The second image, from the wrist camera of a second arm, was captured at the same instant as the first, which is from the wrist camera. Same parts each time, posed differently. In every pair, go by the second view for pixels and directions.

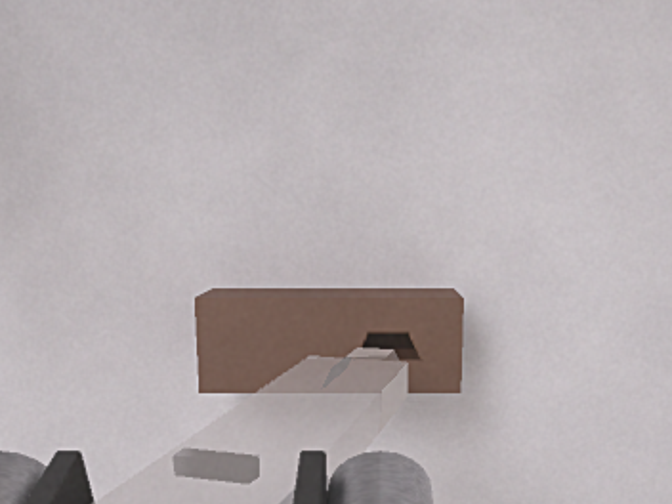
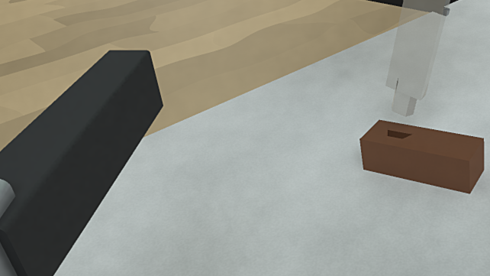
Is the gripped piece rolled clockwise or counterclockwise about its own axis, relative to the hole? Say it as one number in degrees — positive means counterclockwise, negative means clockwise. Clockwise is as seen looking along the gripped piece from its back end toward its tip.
0
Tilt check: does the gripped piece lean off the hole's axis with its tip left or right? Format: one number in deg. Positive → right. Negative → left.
-15
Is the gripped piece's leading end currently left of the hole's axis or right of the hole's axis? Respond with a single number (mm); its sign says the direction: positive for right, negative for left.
1.8
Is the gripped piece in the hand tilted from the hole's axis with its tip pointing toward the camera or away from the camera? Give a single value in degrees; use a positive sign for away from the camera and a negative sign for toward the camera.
5
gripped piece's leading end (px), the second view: (400, 112)
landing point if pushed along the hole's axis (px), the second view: (402, 135)
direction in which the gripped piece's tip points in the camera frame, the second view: [-0.17, 0.84, 0.51]
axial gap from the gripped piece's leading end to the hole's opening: 9.8 mm

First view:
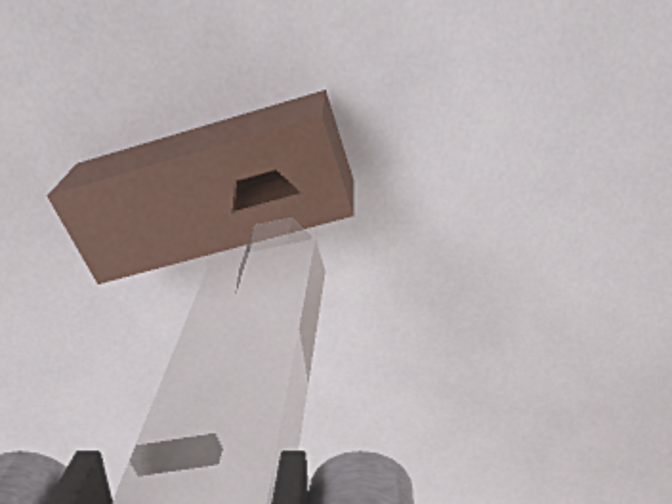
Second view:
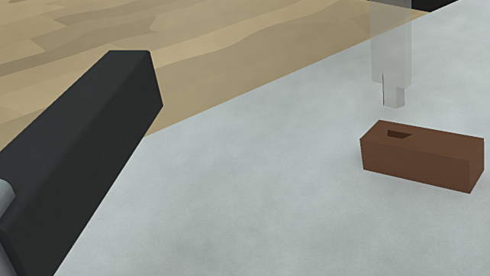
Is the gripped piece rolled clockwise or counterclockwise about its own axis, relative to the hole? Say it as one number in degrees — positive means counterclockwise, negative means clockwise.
-3
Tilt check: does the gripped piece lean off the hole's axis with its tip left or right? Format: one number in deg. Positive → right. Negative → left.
-4
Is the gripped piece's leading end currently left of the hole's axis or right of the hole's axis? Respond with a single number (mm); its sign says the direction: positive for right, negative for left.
-1.1
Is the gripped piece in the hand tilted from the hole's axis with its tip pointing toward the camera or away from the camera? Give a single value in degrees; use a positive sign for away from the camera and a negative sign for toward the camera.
0
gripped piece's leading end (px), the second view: (392, 105)
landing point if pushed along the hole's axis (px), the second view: (394, 129)
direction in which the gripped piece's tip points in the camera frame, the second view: [0.03, 0.90, 0.44]
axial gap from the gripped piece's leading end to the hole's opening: 10.6 mm

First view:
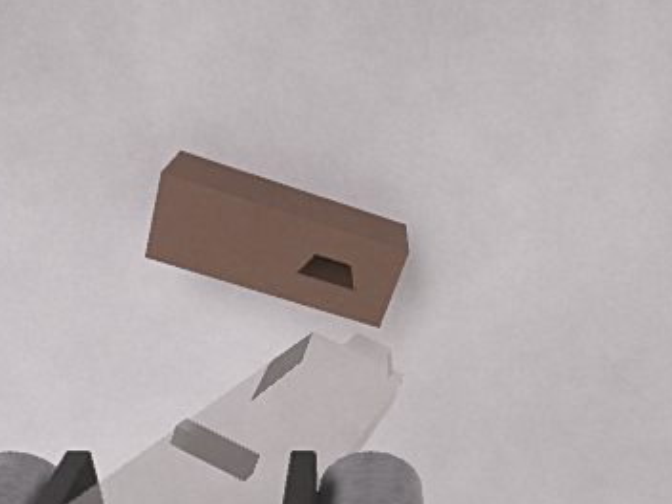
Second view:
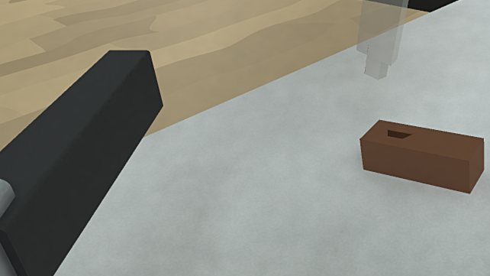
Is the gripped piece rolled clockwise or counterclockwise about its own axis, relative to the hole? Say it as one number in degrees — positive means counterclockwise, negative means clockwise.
-1
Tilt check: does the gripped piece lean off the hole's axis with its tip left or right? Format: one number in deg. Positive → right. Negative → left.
-12
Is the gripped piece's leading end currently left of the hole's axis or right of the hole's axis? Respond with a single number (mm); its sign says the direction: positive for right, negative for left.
-6.8
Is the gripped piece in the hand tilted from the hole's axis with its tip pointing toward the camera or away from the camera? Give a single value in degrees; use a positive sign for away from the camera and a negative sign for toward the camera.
17
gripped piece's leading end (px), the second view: (373, 74)
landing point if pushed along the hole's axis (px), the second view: (379, 131)
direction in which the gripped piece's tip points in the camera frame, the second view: [-0.13, 0.73, 0.67]
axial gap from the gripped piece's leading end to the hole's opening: 23.9 mm

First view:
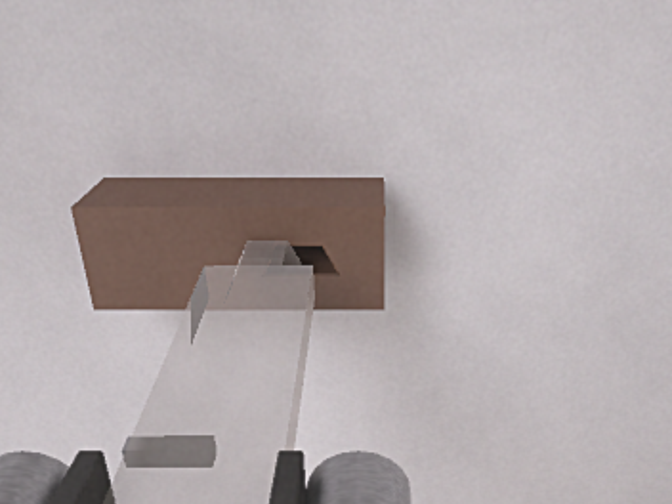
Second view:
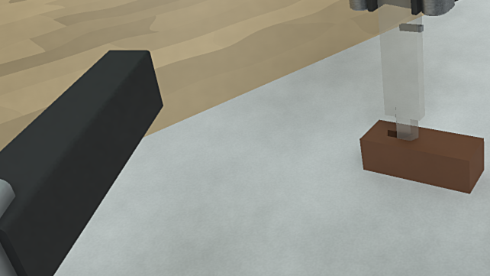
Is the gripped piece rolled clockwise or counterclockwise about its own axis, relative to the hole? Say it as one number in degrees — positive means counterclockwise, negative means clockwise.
0
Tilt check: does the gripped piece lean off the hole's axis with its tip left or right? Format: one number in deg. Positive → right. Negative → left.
-2
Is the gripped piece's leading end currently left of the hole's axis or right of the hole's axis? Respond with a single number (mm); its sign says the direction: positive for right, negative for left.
3.1
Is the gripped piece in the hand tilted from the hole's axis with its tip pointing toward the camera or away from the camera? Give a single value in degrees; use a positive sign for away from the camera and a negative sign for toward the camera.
-3
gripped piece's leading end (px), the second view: (405, 137)
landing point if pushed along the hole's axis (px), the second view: (405, 138)
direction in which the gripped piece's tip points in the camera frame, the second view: [0.06, 0.92, 0.39]
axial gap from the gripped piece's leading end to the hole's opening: 0.3 mm

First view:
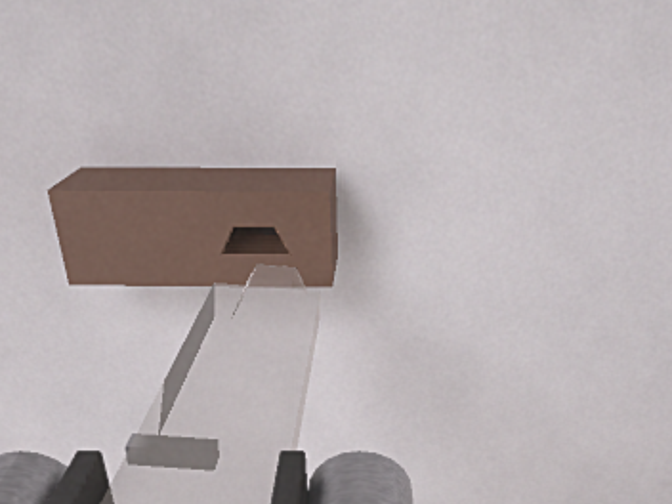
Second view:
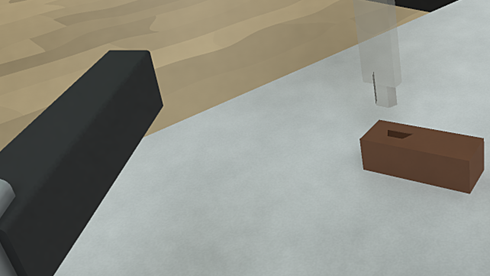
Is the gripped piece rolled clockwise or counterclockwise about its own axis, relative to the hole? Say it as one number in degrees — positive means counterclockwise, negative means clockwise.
-5
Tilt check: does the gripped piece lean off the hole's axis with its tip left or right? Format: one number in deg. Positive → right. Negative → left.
1
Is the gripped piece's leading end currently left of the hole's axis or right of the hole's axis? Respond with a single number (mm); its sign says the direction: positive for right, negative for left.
-3.8
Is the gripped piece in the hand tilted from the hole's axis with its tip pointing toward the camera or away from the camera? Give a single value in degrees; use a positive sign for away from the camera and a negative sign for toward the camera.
0
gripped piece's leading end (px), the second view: (384, 104)
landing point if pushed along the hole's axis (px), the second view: (387, 130)
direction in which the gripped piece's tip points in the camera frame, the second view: [0.10, 0.89, 0.44]
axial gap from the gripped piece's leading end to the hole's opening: 11.2 mm
